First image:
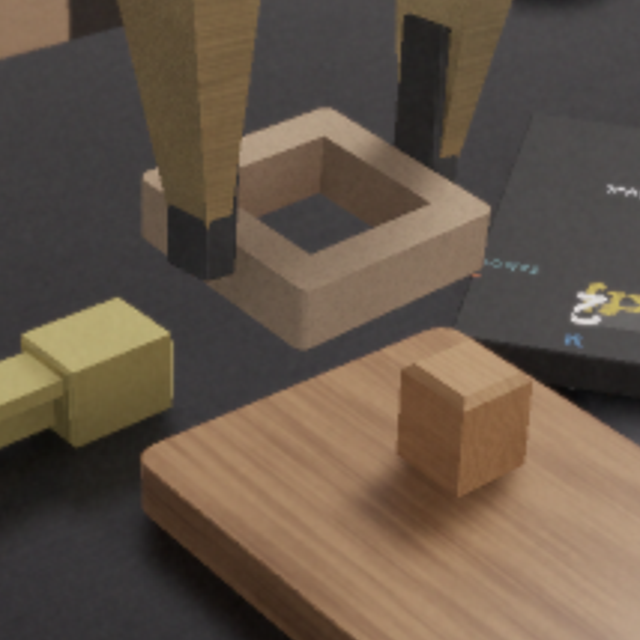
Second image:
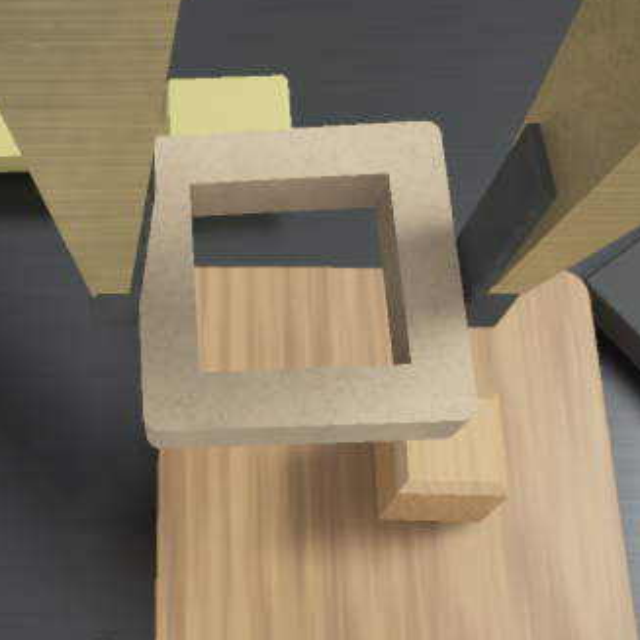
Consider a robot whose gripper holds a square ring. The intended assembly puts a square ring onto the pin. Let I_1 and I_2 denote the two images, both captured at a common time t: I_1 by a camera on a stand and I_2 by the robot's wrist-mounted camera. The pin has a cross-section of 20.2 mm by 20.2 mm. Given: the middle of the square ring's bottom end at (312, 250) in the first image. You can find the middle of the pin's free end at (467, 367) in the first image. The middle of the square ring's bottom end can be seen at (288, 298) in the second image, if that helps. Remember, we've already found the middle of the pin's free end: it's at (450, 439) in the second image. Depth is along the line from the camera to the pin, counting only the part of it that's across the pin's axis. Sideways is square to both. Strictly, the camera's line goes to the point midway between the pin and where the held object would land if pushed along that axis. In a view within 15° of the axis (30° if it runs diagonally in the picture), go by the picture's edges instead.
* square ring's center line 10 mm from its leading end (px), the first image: (316, 208)
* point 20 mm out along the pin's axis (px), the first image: (473, 288)
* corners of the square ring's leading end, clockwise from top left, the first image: (136, 234), (322, 161), (487, 267), (300, 353)
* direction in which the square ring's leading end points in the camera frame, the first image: [-0.10, 0.82, 0.57]
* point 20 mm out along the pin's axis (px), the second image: (475, 406)
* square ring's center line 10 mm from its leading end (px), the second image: (294, 278)
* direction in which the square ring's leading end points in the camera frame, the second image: [0.11, 0.33, 0.94]
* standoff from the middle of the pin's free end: 33.3 mm
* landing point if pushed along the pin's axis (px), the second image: (274, 365)
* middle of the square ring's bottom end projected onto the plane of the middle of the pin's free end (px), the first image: (308, 387)
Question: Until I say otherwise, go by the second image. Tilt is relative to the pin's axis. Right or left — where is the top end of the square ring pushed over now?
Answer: It is pushed over to the right.
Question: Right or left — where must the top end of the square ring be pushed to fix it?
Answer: It must be pushed to the left.
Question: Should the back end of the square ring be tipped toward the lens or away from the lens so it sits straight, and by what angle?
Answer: Away from the lens, 4°
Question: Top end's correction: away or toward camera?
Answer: away
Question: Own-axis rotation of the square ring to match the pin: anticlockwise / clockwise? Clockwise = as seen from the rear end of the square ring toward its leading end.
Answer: clockwise
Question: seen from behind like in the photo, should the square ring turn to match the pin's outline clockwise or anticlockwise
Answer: clockwise
